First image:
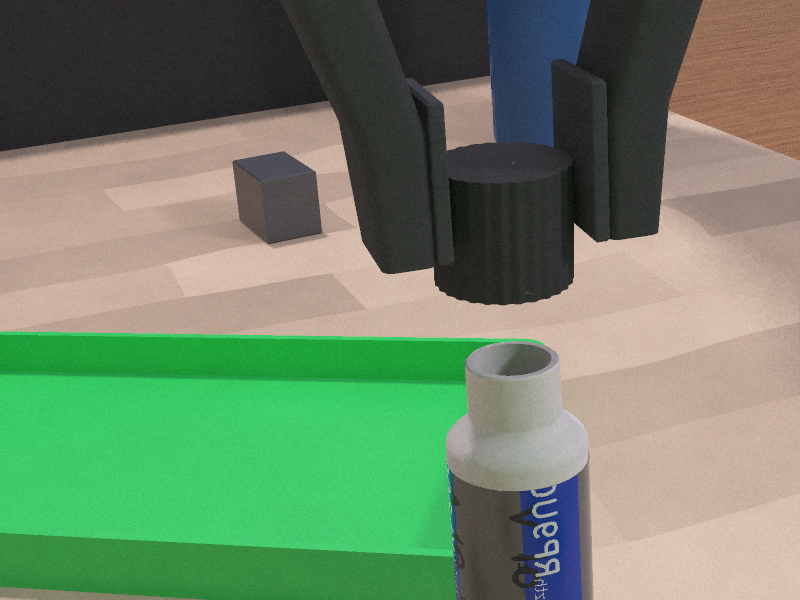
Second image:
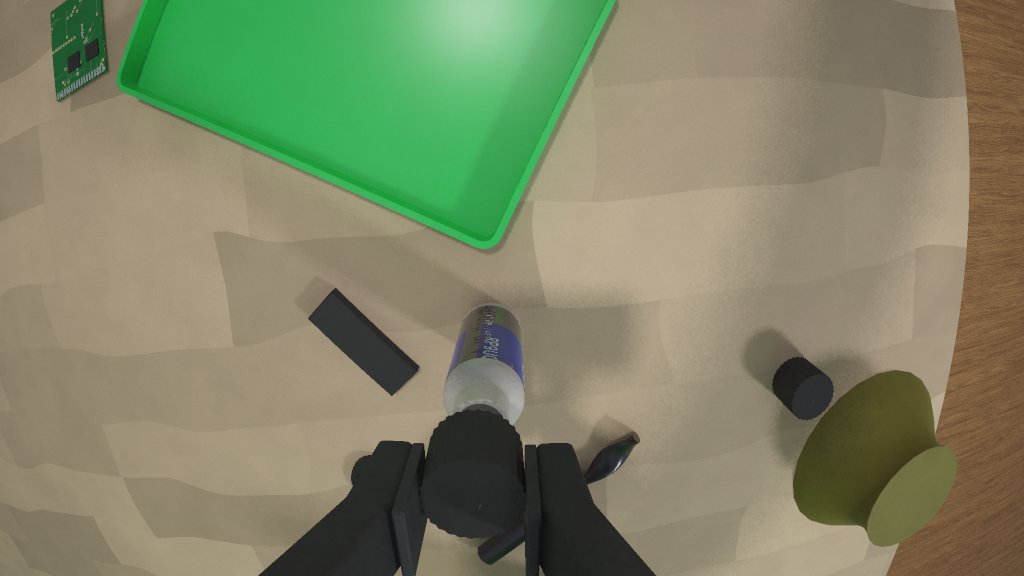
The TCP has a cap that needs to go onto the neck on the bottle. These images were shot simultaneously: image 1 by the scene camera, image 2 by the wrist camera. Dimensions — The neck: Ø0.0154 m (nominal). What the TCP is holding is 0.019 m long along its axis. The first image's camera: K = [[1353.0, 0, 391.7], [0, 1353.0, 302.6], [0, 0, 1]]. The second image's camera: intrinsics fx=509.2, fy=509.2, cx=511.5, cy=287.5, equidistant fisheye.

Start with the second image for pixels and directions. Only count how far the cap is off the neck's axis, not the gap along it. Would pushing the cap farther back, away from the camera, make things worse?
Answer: No

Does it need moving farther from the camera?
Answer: Yes.

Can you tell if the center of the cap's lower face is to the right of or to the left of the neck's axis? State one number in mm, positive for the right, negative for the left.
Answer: -0.5

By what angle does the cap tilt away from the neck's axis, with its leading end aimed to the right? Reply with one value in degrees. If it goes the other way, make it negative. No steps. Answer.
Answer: -2

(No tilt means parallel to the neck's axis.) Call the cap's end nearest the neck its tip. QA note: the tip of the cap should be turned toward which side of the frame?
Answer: Right
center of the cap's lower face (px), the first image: (503, 278)
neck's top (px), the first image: (512, 359)
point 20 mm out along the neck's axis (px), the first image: (506, 242)
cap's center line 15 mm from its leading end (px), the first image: (501, 188)
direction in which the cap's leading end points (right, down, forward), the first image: [0.05, 0.92, 0.38]
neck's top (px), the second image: (480, 424)
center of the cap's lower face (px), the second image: (475, 449)
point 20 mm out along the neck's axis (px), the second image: (475, 468)
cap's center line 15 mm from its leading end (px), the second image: (473, 488)
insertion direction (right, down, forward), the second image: [0.00, -0.26, 0.97]
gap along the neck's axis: 13.6 mm
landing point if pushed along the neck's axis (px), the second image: (479, 420)
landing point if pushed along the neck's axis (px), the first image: (507, 356)

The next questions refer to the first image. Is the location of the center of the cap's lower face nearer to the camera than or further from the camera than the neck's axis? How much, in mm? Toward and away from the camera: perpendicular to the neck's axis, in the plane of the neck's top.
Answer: further, 1.2 mm

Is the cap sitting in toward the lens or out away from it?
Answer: out
